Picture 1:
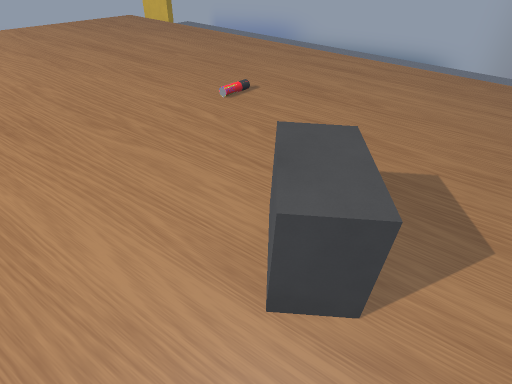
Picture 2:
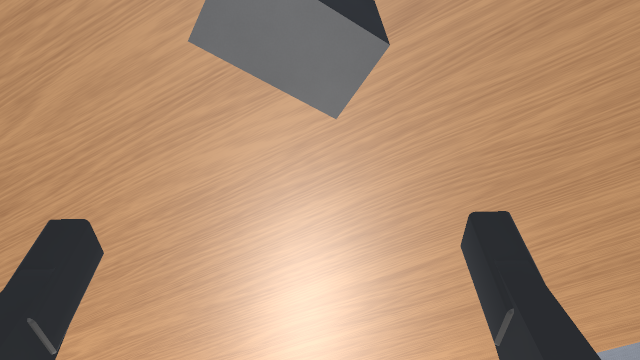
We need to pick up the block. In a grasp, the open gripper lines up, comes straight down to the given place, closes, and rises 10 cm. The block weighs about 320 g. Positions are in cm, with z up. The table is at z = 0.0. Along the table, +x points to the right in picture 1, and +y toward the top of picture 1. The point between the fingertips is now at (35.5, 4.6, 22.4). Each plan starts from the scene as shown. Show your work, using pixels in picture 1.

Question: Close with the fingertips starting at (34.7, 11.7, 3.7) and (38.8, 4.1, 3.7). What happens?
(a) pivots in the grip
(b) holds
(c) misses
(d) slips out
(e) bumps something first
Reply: Open fingertips: (309, 150) and (394, 215)
Their height above the table: 3.7 cm
Way in: clear.
The fingers overlap it by 3.6 cm from their tips.
They meet a corner or a slope.
That's too steep for friction to hold.
Answer: d

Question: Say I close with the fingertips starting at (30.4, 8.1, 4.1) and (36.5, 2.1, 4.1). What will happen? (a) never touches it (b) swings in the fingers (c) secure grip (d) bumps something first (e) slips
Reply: Open fingertips: (255, 169) and (368, 234)
Their height above the table: 4.1 cm
Way in: a finger hits the block at (386, 188).
Answer: d

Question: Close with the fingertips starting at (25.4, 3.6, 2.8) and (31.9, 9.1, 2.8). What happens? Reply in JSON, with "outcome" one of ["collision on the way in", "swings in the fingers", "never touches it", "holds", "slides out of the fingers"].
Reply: Open fingertips: (170, 227) and (275, 177)
Their height above the table: 2.8 cm
Way in: a finger hits the block at (286, 123).
Answer: {"outcome": "collision on the way in"}
